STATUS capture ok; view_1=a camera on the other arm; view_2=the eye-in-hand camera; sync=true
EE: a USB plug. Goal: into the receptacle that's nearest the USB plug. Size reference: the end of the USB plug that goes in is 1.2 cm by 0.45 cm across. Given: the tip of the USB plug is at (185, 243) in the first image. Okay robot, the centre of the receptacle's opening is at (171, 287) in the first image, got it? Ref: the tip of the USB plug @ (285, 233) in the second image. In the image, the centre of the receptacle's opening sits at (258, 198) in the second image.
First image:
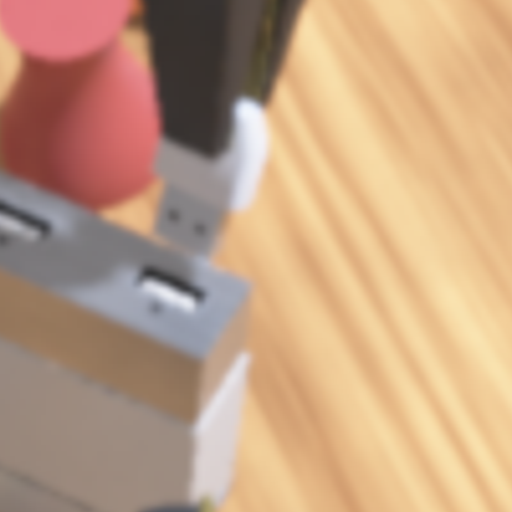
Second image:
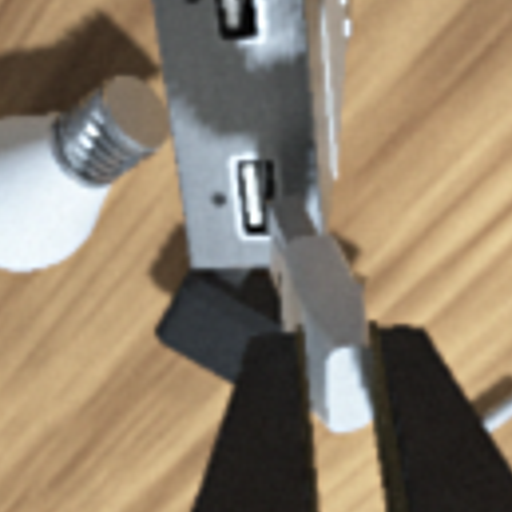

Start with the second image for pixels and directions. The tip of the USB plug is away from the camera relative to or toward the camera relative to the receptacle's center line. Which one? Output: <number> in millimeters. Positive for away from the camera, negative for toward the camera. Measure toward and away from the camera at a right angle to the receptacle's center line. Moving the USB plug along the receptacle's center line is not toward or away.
-1
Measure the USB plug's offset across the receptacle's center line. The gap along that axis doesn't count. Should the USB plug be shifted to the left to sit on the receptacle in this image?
Yes
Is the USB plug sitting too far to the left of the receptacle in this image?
No
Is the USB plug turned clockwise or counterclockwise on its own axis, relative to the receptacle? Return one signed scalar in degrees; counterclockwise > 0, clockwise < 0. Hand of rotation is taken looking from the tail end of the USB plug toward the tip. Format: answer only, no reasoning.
-3
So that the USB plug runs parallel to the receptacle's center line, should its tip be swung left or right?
right
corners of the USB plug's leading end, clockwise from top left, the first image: (149, 234), (162, 223), (221, 252), (209, 263)
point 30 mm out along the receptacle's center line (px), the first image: (179, 174)
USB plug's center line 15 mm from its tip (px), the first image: (205, 172)
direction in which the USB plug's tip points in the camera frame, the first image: [-0.28, 0.83, 0.49]
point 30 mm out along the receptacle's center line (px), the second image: (232, 351)
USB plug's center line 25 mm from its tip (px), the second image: (338, 362)
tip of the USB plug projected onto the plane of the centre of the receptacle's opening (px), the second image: (289, 198)
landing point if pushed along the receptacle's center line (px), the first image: (183, 271)
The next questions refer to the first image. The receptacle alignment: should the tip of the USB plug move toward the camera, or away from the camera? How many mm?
toward, 4 mm
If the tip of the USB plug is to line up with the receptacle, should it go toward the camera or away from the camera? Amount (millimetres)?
toward, 4 mm
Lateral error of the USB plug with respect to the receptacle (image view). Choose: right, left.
Right
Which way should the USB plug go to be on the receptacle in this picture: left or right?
left
